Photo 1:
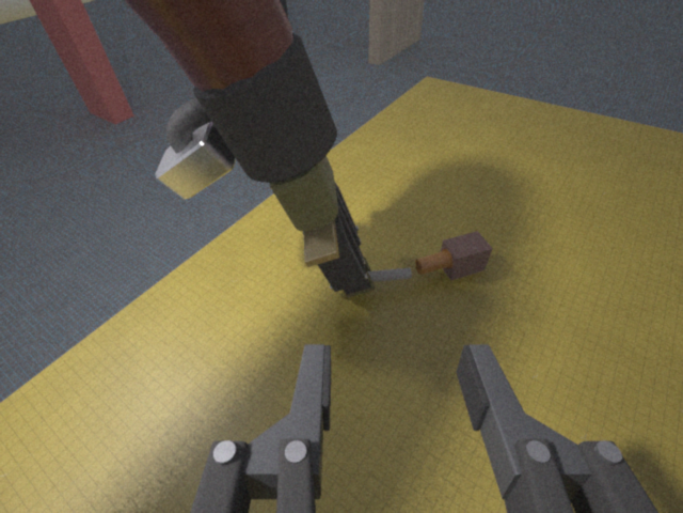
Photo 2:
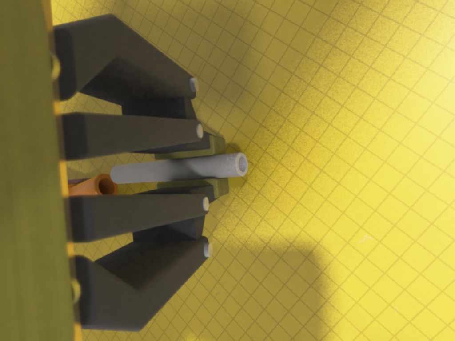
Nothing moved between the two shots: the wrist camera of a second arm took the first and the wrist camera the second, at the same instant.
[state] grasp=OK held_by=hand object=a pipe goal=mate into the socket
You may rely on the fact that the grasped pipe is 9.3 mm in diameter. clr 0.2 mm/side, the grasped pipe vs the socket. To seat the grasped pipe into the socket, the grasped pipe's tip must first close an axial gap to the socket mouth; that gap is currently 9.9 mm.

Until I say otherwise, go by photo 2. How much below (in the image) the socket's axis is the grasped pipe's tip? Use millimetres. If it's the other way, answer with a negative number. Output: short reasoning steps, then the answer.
Leading end at [118, 174], socket at [106, 187]
Gap along the axis ≈ 9.9 mm
Pushed straight in, it lands at [105, 179]
Its miss has a component of 7.1 px toward the top of the picture
Scale that way ≈ 1.98 px/mm
Offset = 7.1 / 1.98 = 3.6 mm
So: -3.6

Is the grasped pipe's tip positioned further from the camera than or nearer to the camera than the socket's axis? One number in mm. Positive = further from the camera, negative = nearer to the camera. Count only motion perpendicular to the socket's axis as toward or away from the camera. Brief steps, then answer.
Photo 2: leading end at [118, 174], socket at [106, 187]
Photo 1: leading end at [410, 273], socket at [418, 266]
Let g be the gap along the axis, d the offset away from photo 2's camera, and s the offset downward in photo 2
s ≈ -3.6 mm
In photo 2 it looks 7.3 mm out along the axis: 0.64 g + 0.77 d + 0.01 s = 7.3
In photo 1 it looks 8.5 mm out along the axis: 0.93 g + 0.23 d + 0.29 s = 8.5
Solving: g = 10.0 mm, d = 1.3 mm
So: 1.3
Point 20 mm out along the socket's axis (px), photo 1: [397, 272]
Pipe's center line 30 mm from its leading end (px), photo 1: [376, 276]
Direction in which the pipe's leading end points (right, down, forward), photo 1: [1.00, -0.09, 0.05]
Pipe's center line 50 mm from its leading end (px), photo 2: [198, 167]
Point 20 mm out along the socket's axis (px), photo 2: [132, 176]
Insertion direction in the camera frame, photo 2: [-0.81, 0.28, 0.52]
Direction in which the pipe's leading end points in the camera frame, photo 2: [-0.84, 0.06, 0.54]
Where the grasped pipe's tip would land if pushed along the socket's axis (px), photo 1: [420, 270]

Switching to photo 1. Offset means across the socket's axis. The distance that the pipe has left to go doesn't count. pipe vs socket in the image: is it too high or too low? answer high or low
low

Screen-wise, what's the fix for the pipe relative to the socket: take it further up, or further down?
Take it further up on the screen.
